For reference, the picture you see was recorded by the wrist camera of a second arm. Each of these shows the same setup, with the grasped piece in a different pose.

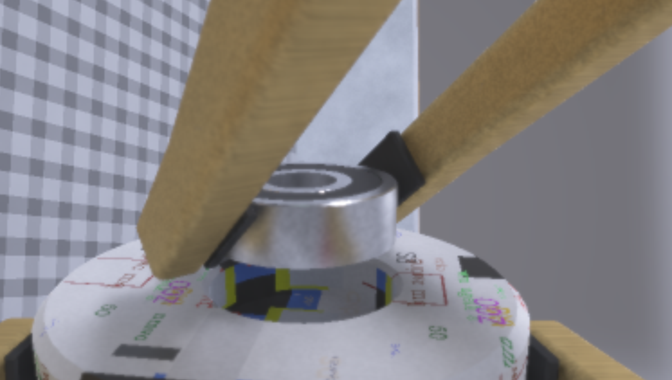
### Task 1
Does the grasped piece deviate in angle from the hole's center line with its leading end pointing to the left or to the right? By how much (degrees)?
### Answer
0°
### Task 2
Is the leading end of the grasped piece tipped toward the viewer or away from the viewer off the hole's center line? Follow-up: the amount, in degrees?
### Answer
0°
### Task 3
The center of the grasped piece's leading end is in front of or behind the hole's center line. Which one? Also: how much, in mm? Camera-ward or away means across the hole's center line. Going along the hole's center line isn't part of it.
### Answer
0 mm
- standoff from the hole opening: 9 mm

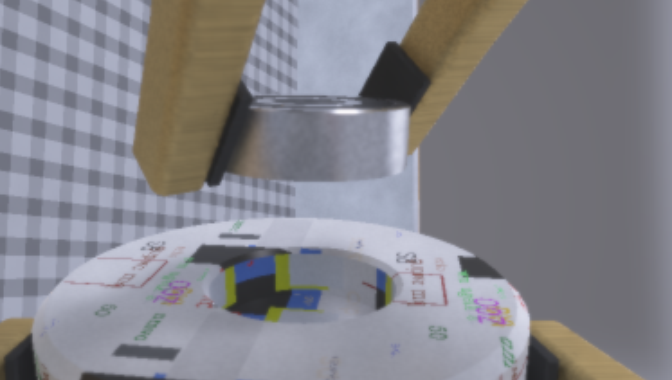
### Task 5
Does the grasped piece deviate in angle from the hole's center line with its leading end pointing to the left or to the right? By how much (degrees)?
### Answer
left, 2°
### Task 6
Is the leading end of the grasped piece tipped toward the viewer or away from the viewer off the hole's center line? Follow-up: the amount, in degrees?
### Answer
toward, 1°
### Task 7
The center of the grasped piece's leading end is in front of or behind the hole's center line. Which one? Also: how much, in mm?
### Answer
in front, 2 mm
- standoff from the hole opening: 23 mm

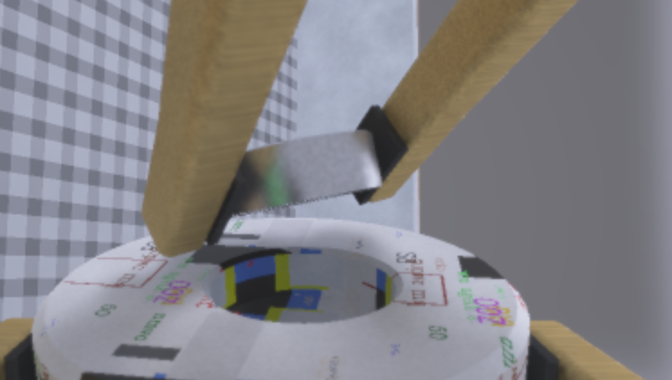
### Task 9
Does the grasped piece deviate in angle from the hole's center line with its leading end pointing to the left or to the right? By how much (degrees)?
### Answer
right, 11°
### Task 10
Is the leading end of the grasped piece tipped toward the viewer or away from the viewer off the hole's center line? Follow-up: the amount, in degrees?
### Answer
toward, 16°
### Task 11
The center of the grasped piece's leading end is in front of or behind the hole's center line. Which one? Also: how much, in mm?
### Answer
behind, 8 mm
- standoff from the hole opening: 13 mm
